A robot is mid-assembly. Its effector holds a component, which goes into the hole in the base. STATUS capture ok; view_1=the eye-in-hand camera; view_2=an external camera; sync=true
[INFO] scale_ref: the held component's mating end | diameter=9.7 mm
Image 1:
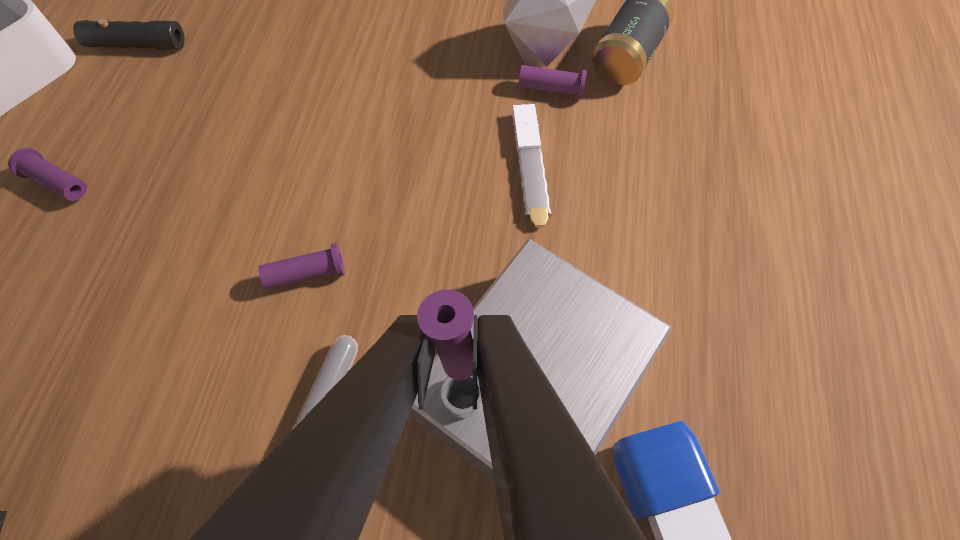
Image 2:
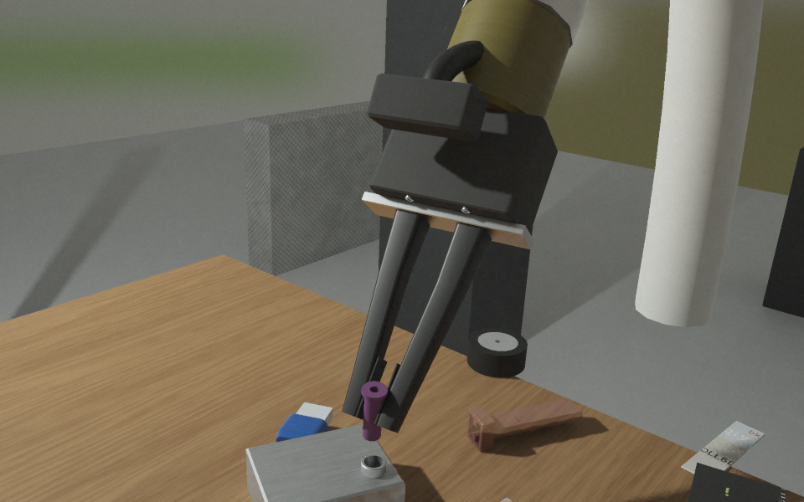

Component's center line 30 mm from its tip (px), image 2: (374, 389)
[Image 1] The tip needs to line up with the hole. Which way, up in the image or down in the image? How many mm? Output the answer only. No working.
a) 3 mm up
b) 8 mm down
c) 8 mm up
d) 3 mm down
d
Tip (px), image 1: (460, 363)
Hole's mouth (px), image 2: (373, 461)
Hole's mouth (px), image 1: (462, 391)
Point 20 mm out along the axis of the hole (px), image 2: (374, 429)
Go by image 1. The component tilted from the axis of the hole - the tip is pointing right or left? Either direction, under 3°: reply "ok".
Right
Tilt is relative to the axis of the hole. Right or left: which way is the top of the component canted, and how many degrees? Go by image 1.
Left, 5.1 degrees
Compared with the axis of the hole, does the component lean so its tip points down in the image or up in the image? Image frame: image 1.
Down
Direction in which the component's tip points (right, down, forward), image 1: [0.09, 0.52, 0.85]
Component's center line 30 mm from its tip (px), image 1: (445, 314)
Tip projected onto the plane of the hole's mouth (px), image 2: (370, 464)
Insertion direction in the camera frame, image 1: [0.00, 0.44, 0.90]
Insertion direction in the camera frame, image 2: [-0.04, 0.93, 0.36]
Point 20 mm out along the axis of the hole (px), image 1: (460, 373)
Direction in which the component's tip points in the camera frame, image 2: [-0.07, 0.88, 0.47]
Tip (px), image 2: (371, 434)
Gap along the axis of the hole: 19 mm
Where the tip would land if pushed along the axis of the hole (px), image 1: (462, 381)
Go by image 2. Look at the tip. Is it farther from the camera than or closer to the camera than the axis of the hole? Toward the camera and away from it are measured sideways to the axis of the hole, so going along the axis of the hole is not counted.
Closer
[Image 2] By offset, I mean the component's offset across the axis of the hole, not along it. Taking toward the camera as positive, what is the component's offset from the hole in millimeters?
3 mm
